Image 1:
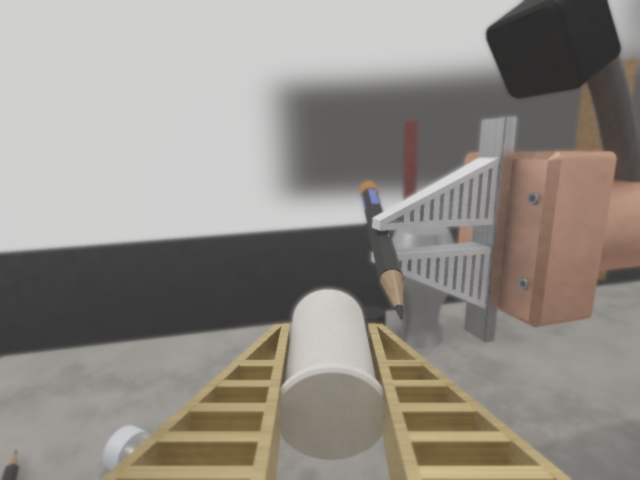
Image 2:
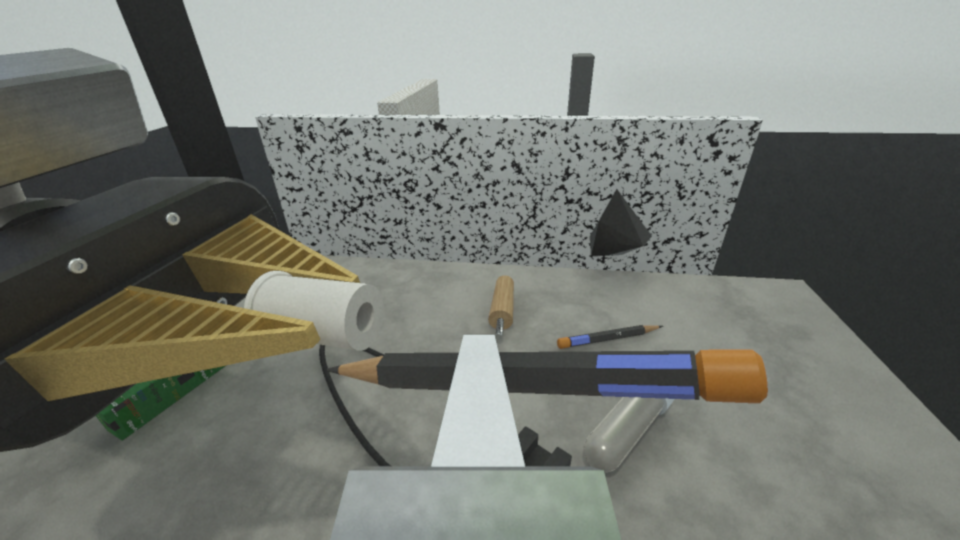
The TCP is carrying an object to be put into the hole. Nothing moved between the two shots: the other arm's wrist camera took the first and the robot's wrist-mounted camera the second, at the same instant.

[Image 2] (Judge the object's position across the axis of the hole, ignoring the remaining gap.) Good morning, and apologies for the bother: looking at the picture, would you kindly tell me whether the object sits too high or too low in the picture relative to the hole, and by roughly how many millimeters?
Too low, by 16 mm
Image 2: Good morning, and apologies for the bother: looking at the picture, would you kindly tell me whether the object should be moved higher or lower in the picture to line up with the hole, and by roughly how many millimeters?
Higher, by 16 mm
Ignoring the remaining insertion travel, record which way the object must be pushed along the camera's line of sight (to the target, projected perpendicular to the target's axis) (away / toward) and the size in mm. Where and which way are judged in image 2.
Away, 15 mm
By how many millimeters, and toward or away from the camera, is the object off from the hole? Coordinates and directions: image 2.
15 mm toward the camera.
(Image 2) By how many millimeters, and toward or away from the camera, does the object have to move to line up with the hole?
15 mm away from the camera.
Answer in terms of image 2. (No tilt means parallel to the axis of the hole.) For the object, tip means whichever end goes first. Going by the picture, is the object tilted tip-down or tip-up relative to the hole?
tip-down
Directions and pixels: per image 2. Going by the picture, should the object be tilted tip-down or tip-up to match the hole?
tip-up
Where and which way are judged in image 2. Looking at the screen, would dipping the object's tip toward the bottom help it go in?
No
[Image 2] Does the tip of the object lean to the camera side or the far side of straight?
It leans to the far side, by 8.6°.
